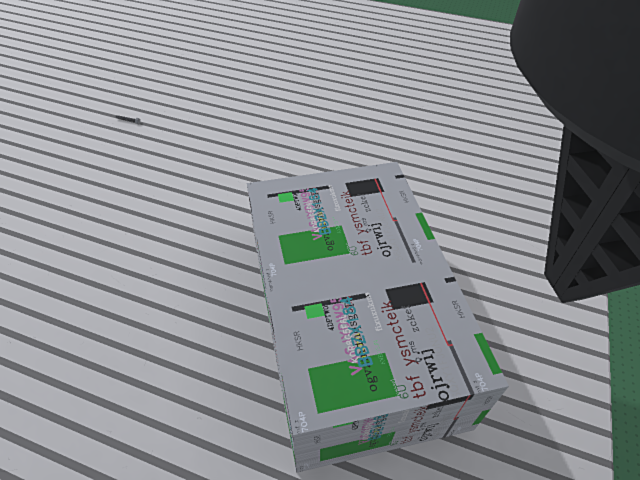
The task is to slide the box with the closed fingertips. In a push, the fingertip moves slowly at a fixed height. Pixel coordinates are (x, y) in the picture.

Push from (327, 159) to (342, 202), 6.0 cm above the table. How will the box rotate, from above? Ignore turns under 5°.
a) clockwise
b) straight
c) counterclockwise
b
